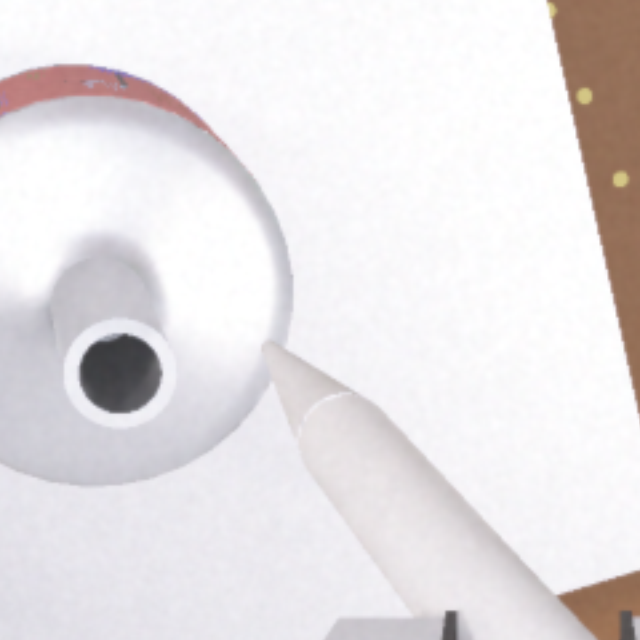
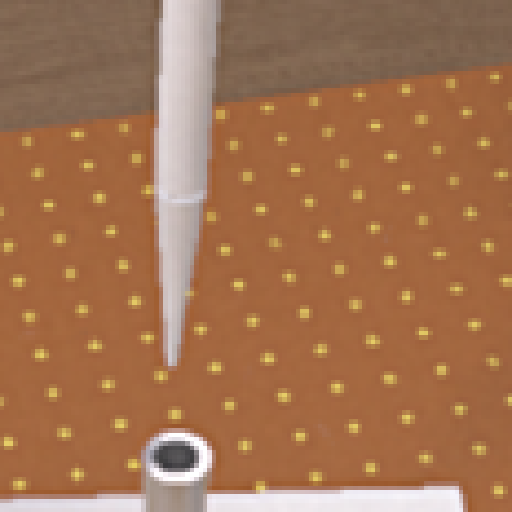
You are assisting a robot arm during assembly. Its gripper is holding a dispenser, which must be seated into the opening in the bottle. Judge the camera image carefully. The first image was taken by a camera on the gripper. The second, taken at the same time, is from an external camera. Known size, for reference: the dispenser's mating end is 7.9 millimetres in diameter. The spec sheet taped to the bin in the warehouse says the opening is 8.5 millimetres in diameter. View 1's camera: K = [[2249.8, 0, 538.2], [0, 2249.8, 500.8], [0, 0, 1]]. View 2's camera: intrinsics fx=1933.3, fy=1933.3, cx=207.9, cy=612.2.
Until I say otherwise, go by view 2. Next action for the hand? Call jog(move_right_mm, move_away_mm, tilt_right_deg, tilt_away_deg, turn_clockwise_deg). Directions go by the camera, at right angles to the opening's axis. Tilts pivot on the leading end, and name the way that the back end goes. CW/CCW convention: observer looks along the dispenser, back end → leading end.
jog(1.4, -14.8, -1, -2, 0)
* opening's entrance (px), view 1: (120, 373)
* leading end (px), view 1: (268, 347)
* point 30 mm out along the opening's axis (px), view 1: (141, 444)
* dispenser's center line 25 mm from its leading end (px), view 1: (315, 404)
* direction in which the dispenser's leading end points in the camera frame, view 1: [-0.28, -0.27, 0.92]
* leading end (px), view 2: (171, 364)
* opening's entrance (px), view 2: (176, 456)
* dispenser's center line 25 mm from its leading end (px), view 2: (177, 250)
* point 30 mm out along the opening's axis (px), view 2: (181, 329)
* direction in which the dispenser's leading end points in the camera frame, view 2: [-0.05, 0.65, 0.76]
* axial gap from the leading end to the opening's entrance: 7.6 mm
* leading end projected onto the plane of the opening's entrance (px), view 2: (170, 395)
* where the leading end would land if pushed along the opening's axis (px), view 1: (259, 333)

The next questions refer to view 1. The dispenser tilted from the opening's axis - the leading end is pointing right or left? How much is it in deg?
3° left

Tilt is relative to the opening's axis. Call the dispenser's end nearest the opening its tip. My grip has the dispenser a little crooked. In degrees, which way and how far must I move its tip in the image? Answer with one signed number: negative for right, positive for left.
-3°

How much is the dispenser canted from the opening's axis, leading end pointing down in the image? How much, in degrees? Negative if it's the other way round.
-1
